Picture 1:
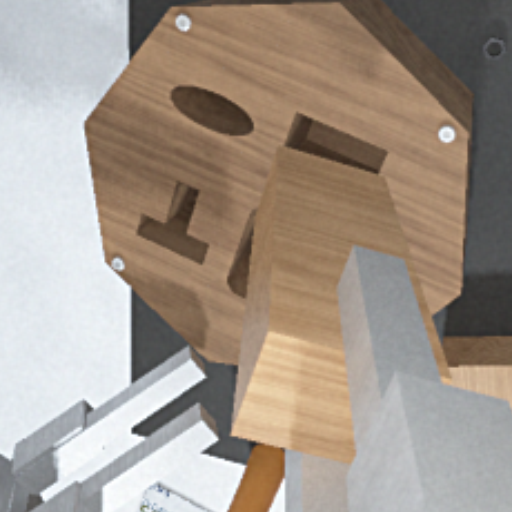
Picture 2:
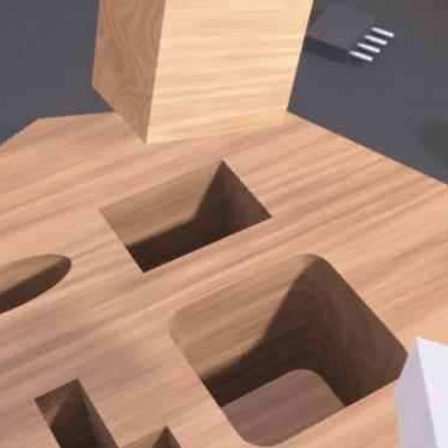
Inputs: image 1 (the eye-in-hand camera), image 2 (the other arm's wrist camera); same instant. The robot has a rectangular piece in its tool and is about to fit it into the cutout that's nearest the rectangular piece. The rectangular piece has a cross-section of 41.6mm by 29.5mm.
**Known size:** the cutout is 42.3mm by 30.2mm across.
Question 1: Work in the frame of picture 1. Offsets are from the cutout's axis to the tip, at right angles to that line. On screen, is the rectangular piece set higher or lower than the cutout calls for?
lower

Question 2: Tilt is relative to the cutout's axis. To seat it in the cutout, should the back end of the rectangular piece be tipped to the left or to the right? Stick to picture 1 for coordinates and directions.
left

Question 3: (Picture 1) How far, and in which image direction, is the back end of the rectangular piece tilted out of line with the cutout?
15.6° to the right

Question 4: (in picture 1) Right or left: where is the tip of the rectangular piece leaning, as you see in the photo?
left

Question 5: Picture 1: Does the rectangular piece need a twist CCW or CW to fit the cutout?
It needs a 1.7° twist CW.

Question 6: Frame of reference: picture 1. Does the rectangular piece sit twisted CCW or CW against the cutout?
It sits twisted 1.7° CCW.

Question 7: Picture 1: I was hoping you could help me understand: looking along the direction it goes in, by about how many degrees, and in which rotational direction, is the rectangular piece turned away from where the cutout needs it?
1.7° counterclockwise

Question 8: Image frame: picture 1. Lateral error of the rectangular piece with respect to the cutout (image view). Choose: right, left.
Right

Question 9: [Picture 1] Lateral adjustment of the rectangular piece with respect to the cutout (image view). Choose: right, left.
Left

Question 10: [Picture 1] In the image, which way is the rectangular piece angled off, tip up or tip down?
Tip up
